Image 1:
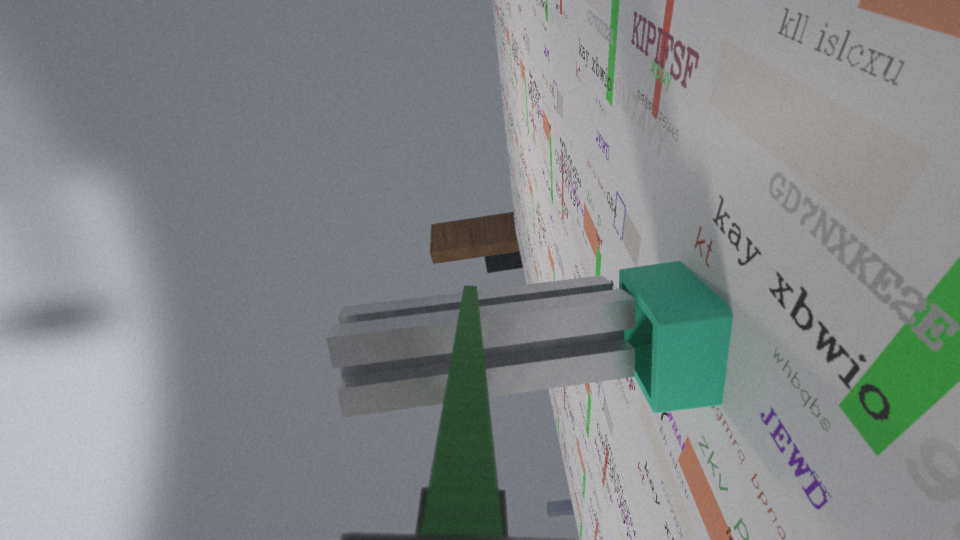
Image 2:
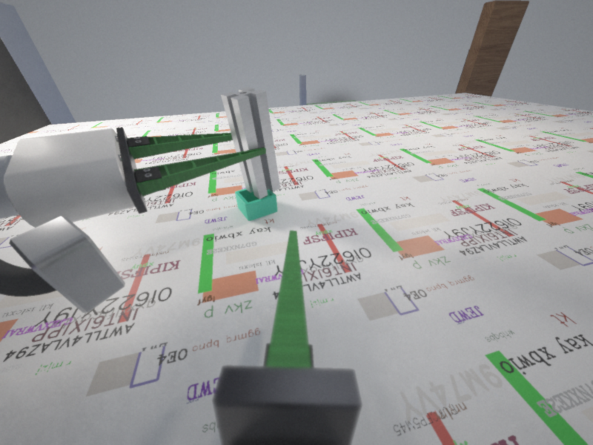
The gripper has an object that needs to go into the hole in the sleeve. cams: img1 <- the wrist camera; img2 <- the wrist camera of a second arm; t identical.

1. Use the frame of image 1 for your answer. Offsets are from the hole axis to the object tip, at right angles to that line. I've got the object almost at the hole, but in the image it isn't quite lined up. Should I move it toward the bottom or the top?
bottom

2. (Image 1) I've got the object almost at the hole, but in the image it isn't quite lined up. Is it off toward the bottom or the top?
top

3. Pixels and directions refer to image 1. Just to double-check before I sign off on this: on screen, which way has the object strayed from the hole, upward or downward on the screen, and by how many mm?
Upward, 6 mm

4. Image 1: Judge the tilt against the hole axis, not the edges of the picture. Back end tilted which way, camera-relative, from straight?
Toward the camera.

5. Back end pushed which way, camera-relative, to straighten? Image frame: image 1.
Away from the camera.

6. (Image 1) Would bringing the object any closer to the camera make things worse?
No

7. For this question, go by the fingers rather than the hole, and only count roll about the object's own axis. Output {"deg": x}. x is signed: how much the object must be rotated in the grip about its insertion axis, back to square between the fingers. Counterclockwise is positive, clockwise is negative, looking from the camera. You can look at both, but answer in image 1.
{"deg": -10}

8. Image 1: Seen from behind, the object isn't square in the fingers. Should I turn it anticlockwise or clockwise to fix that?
clockwise

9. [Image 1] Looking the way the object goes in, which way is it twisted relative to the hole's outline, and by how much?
Counterclockwise, 9°

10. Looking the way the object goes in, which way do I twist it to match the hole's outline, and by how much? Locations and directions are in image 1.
Clockwise, 9°
